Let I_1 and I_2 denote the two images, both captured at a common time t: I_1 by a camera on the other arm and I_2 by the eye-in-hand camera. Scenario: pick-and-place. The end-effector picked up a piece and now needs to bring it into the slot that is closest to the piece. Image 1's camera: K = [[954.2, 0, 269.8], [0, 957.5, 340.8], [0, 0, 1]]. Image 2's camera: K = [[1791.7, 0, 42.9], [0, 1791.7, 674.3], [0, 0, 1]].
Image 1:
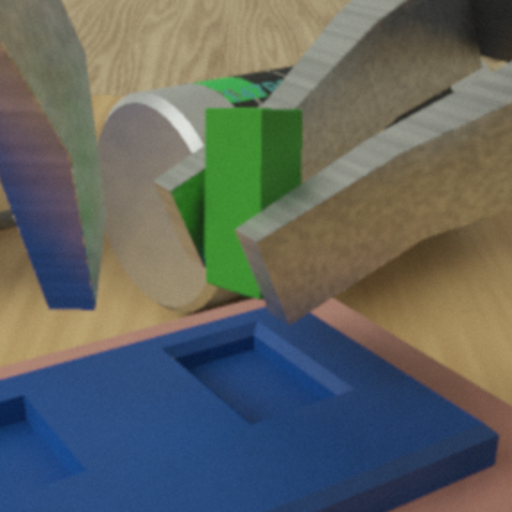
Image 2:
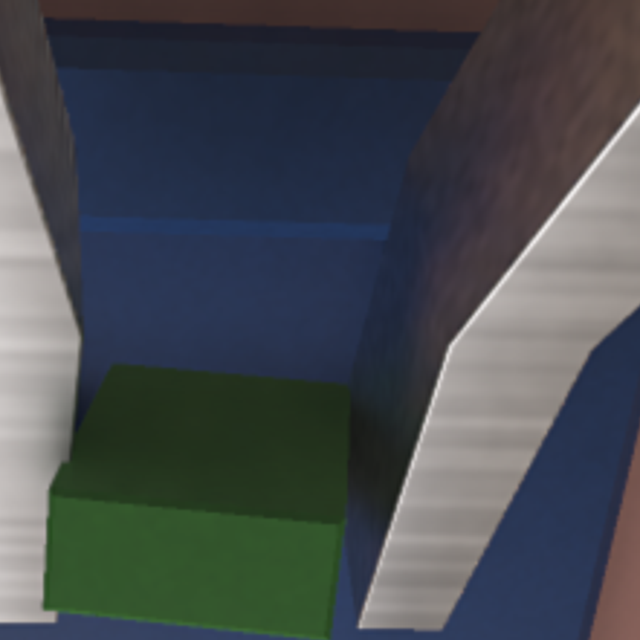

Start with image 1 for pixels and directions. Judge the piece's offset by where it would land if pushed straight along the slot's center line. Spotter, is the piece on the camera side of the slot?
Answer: No

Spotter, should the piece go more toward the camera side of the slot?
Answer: Yes

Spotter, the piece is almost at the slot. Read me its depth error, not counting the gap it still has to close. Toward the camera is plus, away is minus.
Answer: -1 mm

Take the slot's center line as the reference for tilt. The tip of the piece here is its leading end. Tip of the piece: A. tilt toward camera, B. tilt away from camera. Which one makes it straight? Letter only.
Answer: B

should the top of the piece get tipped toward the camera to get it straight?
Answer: yes
